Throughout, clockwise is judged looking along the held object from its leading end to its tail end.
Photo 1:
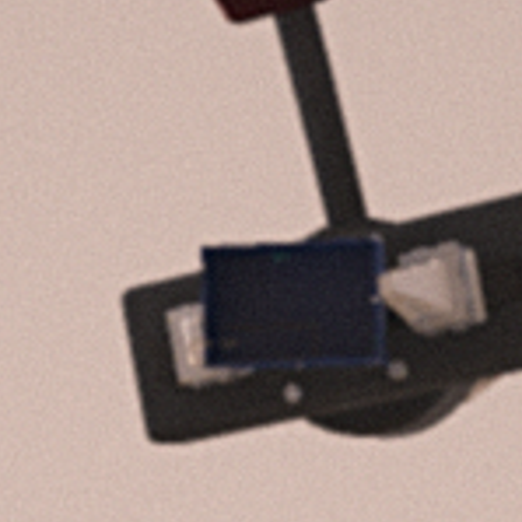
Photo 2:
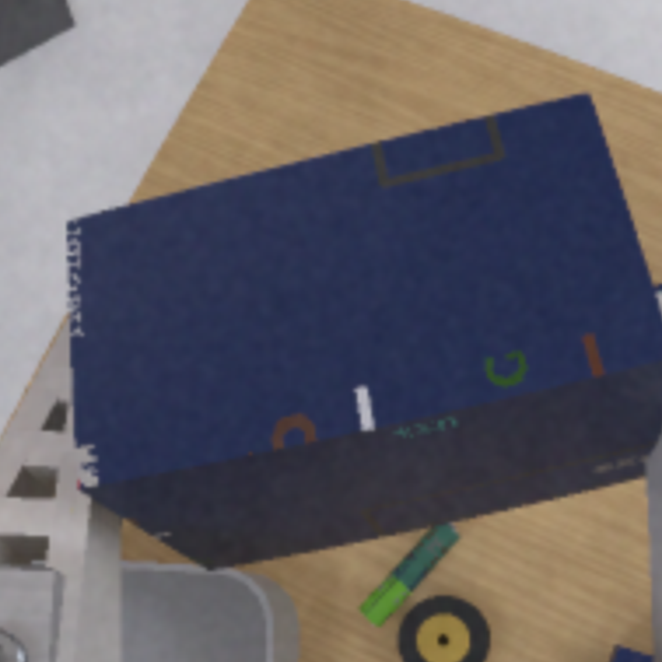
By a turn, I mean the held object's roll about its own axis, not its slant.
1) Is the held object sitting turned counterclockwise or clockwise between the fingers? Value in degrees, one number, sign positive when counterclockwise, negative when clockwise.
-10.0
